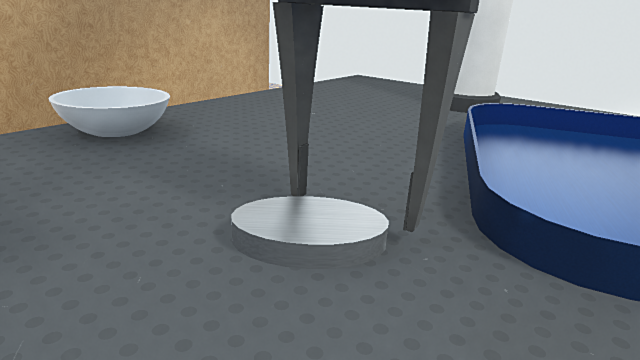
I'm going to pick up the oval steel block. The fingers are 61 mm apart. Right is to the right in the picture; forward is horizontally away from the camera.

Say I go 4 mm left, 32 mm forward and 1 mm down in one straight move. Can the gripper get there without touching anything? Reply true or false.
true
